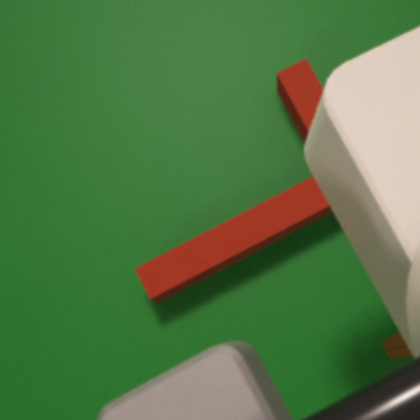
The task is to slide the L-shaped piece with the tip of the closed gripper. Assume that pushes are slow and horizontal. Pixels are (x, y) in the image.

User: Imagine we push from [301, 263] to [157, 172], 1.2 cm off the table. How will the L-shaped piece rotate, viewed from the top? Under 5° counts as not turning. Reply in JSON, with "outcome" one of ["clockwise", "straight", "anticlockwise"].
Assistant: {"outcome": "clockwise"}

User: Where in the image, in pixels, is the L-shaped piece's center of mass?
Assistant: [274, 195]

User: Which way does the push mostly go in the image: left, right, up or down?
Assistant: left
